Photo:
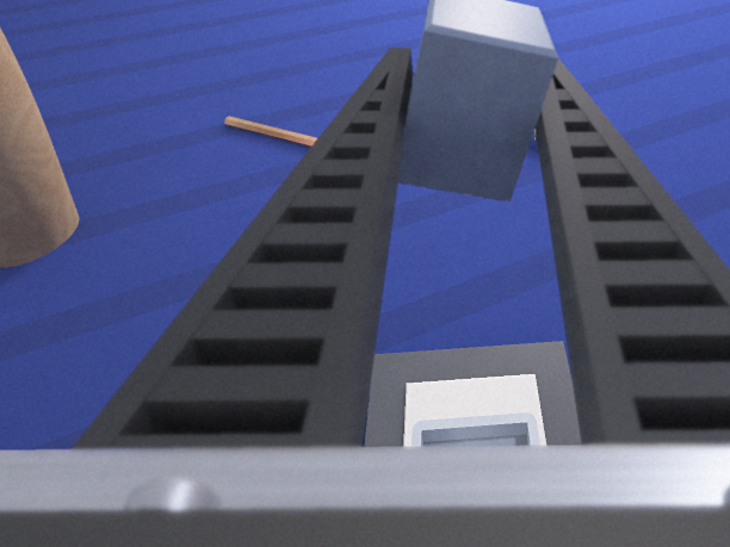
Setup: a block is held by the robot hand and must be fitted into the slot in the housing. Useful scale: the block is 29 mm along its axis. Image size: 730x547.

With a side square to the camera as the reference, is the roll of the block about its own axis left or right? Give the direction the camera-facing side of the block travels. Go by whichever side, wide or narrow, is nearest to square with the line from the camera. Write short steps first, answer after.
Across its leading end, its midline runs from (403, 152) to (500, 169)
Square to the camera, that would run from (404, 148) to (500, 173)
So it's rolled about 8° right
Answer: right

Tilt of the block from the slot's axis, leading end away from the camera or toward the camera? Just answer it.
toward

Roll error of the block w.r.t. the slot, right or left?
left

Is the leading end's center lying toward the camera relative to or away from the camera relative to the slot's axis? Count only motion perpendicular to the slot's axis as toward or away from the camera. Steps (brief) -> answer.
Leading end at (452, 160), slot at (478, 487)
Gap along the axis ≈ 76.1 mm
Pushed straight in, it lands at (465, 389)
Its miss has a component of 97.9 px away from the camera
Scale that way ≈ 4.47 px/mm
Offset = 97.9 / 4.47 = 21.9 mm
Answer: away

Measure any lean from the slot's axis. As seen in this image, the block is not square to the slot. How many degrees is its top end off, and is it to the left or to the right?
15 degrees, to the right

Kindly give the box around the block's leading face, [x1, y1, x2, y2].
[398, 125, 503, 201]

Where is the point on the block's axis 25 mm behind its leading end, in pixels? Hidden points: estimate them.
(485, 36)

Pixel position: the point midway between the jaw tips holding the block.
(470, 61)

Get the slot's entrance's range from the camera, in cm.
15.0 cm

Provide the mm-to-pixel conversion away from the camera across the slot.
5.2

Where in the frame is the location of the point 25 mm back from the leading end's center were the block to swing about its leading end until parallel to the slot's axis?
(445, 37)
